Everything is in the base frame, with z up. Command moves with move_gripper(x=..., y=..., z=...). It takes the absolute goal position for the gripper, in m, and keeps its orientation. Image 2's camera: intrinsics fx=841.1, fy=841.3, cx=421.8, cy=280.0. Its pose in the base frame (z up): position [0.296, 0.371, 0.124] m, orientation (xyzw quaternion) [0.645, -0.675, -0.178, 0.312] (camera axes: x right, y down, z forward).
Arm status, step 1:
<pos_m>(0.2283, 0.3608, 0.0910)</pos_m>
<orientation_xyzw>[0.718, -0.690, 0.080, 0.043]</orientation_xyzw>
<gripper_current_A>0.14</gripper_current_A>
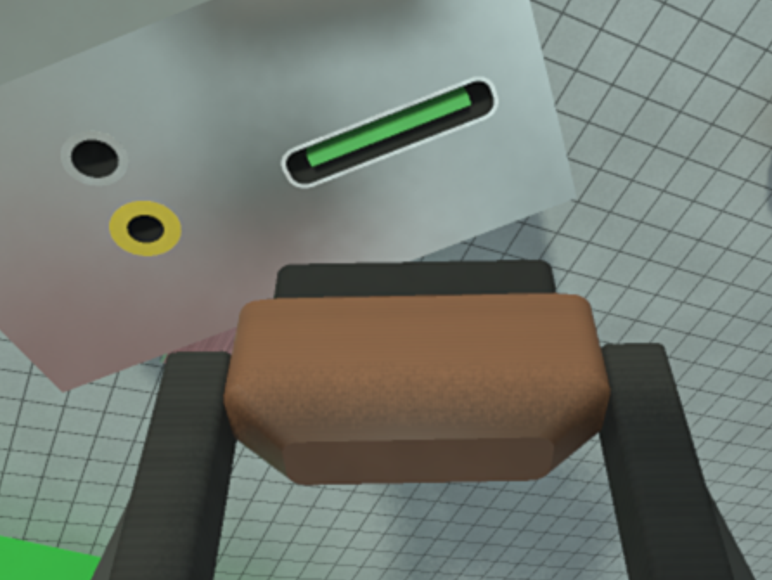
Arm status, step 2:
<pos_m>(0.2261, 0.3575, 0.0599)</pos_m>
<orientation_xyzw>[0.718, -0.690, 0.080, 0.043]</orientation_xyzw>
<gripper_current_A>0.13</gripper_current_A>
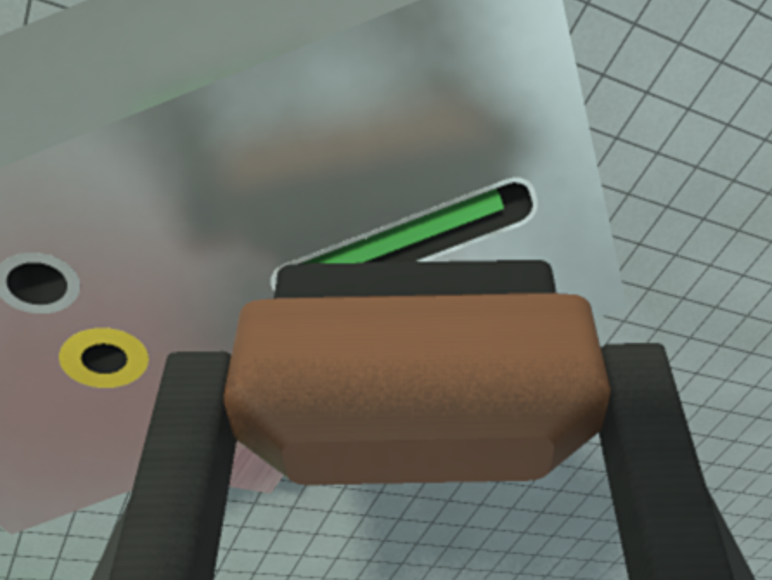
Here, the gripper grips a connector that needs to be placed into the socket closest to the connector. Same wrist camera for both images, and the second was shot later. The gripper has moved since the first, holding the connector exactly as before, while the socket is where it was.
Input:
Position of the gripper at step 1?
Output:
(0.2283, 0.3608, 0.0910)
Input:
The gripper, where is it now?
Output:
(0.2261, 0.3575, 0.0599)
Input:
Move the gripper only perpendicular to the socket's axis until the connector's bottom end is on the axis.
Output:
move_gripper(x=0.2270, y=0.3579, z=0.0599)
